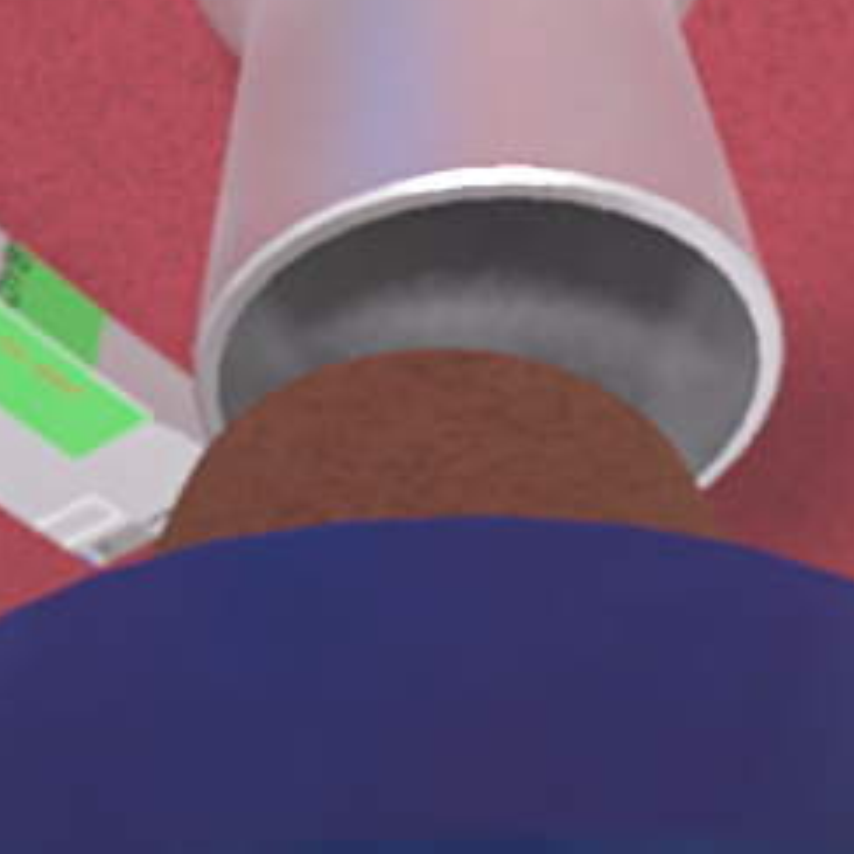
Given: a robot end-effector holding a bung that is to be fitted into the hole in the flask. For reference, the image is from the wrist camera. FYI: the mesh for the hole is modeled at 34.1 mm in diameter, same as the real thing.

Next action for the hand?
Swing the bung's tail end 17° away from the camera, pivoting on its leading end. Move the bung 3.6 mm right and 1.0 mm away from the camera. Then push it straight in.
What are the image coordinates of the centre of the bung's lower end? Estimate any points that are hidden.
(439, 575)
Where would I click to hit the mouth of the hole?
(491, 403)
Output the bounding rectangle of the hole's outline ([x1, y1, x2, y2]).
[218, 196, 759, 555]
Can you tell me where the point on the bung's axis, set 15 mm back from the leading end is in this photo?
(445, 774)
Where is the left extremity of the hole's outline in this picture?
(220, 414)
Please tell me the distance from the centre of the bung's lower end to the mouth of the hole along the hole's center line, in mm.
13.5 mm
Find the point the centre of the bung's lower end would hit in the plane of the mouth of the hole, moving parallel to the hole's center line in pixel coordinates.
(432, 396)
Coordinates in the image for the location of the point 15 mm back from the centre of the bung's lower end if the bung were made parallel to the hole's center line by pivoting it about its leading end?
(449, 820)
